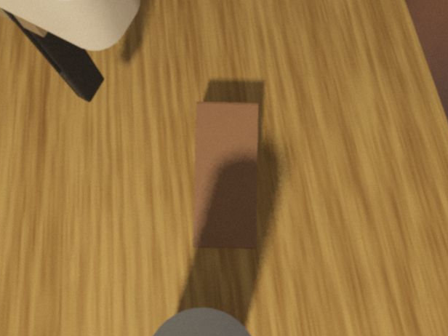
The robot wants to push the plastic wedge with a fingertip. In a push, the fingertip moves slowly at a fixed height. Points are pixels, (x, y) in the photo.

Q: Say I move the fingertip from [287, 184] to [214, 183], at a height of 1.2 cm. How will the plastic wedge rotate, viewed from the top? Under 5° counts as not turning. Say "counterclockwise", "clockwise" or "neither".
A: clockwise
